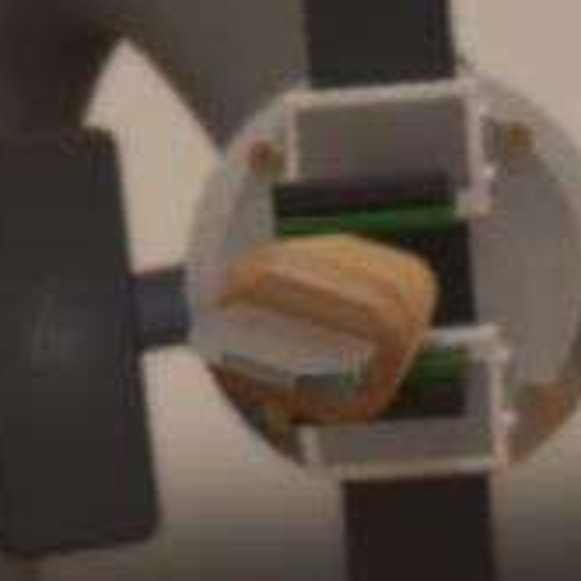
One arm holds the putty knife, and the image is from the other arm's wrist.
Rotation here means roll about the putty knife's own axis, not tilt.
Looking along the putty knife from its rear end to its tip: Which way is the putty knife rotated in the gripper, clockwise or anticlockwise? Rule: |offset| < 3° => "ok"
Anticlockwise
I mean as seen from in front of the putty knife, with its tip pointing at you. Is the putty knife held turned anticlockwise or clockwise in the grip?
Clockwise
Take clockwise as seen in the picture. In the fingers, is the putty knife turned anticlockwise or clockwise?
Clockwise
